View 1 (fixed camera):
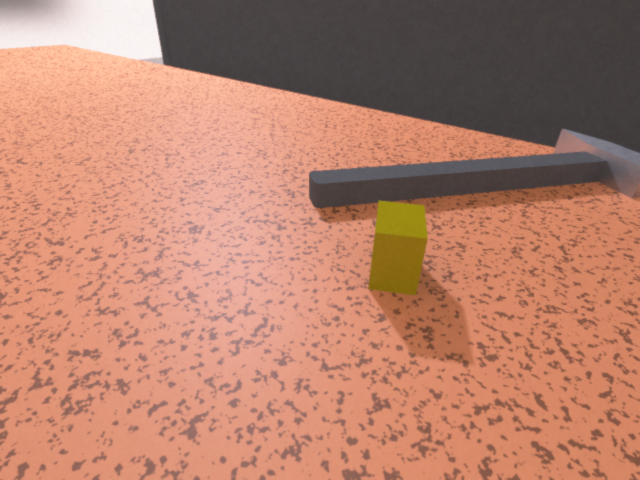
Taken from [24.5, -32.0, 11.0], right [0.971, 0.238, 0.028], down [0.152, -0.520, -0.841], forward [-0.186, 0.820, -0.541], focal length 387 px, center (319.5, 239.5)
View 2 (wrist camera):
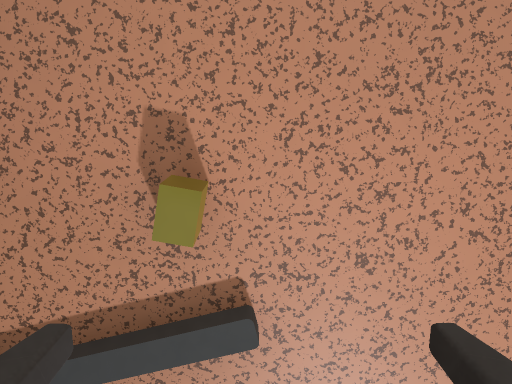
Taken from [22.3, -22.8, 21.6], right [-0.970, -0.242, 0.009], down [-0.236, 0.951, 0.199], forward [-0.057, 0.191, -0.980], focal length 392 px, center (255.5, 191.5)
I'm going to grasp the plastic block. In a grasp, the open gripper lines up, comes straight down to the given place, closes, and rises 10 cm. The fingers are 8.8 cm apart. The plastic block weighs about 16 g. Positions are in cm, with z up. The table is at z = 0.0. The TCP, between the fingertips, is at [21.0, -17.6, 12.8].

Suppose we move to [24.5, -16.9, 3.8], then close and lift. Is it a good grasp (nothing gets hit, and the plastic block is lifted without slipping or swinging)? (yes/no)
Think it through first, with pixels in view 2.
Open fingertips: [82, 225] and [269, 225]
Their height above the table: 3.8 cm
Way in: clear.
Between the pads: nothing. They close 0.9 cm short of it.
Answer: no

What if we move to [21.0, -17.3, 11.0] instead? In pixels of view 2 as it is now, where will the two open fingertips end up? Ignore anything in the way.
[99, 308] and [399, 308]
